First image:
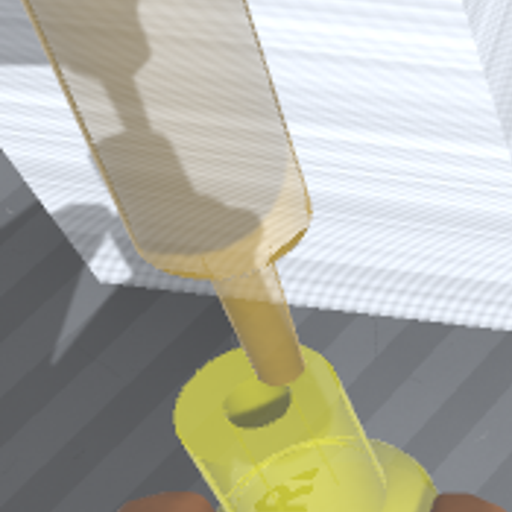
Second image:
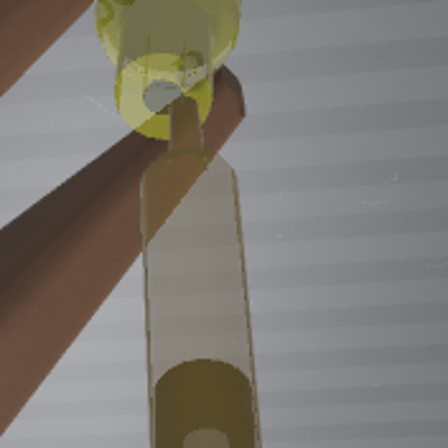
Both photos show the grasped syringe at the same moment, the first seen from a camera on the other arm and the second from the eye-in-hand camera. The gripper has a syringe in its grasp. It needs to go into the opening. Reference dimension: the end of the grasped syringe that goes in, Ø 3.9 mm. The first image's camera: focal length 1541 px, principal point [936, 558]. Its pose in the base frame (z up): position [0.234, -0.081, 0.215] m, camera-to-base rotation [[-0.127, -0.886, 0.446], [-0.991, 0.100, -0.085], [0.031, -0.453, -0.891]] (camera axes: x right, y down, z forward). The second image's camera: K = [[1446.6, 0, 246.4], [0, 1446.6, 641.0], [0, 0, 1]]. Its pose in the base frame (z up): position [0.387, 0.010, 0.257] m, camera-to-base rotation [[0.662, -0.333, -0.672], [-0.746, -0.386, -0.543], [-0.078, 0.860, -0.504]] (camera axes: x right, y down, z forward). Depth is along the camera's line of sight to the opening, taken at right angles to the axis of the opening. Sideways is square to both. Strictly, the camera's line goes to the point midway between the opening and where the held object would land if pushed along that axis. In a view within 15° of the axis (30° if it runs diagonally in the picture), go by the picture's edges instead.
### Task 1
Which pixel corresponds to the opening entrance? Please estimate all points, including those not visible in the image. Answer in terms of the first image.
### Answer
[257, 402]

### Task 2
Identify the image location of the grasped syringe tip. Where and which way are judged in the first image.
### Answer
[280, 367]

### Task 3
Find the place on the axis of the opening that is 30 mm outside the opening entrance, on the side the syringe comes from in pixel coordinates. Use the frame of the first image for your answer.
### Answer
[48, 21]

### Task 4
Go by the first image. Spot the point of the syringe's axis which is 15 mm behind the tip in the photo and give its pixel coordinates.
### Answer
[212, 194]

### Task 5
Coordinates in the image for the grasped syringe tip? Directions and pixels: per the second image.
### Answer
[184, 108]

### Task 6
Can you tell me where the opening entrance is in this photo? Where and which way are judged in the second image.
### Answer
[163, 97]

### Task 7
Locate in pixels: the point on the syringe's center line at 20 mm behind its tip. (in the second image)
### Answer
[192, 233]

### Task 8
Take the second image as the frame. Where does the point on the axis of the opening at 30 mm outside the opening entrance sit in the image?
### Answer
[153, 282]

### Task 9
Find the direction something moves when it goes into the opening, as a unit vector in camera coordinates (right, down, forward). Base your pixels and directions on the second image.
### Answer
[0.00, -0.82, 0.58]

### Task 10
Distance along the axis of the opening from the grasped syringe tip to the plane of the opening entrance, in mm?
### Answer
1.6 mm

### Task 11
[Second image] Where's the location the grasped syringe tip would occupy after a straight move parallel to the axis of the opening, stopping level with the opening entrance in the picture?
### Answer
[184, 99]

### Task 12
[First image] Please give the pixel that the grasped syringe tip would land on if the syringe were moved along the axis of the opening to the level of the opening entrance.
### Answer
[288, 383]

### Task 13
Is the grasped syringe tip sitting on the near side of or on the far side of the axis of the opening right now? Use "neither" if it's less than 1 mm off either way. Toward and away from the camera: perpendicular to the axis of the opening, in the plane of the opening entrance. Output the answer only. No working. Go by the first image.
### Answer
neither

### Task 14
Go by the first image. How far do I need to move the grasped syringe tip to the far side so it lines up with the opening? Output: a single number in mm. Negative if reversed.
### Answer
-0.4

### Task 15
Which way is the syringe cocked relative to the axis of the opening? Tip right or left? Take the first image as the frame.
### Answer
left
